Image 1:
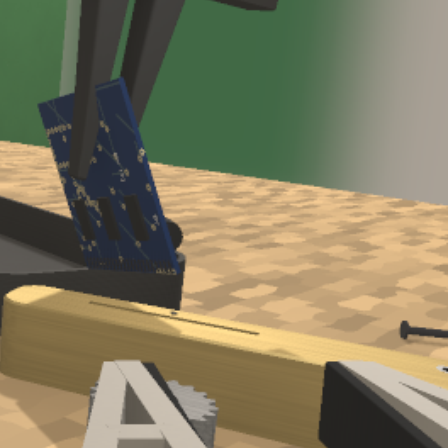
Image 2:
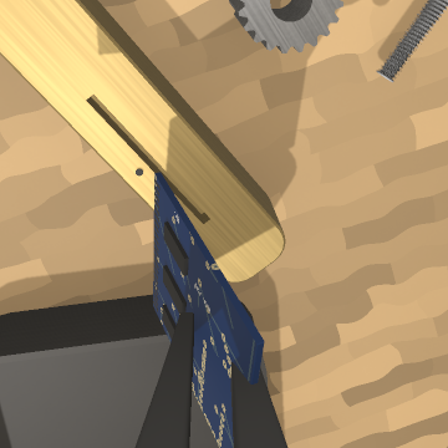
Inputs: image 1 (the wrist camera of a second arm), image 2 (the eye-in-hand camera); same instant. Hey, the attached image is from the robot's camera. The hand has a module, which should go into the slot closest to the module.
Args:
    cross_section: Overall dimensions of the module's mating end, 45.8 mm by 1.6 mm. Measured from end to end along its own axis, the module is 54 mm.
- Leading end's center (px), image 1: (130, 270)
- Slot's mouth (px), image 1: (170, 317)
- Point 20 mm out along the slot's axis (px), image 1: (178, 246)
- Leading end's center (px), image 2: (156, 243)
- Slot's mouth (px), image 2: (151, 162)
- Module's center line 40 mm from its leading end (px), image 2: (219, 363)
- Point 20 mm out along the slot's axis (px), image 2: (152, 196)
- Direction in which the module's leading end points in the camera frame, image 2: [-0.40, -0.53, 0.75]
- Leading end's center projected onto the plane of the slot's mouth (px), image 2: (155, 227)
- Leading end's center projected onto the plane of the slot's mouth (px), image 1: (127, 298)
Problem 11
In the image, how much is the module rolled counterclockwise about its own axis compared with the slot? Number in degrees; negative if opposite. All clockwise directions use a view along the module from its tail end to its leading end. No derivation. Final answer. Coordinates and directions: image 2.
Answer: -38.7
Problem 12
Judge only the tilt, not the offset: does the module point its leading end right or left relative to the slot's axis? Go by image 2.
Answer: Left
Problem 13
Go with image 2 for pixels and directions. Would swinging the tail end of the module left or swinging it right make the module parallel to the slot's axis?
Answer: Left
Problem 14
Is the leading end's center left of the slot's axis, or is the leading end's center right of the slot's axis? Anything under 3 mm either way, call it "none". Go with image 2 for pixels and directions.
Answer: none
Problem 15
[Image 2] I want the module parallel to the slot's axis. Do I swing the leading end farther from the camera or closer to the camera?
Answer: Farther
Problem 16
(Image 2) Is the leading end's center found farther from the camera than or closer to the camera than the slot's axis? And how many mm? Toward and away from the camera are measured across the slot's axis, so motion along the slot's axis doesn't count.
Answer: Farther, 19.4 mm
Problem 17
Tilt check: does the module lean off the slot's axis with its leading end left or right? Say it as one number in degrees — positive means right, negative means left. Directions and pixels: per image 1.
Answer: 21.8
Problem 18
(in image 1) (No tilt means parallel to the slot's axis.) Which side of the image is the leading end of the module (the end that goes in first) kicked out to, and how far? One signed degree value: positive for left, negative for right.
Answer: -21.8°
